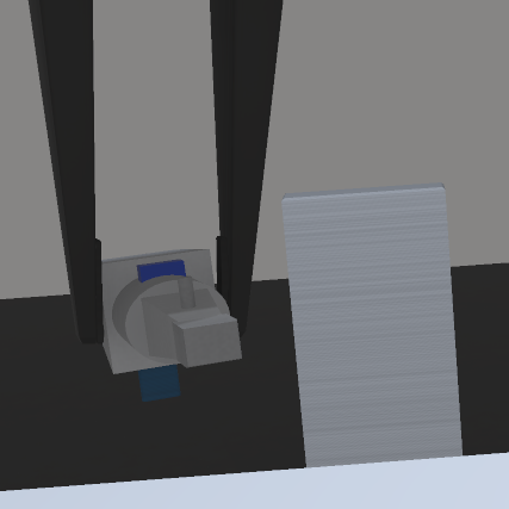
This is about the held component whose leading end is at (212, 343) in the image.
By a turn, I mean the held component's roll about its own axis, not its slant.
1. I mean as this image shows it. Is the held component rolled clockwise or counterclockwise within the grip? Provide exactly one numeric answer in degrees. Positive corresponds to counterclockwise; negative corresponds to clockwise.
7
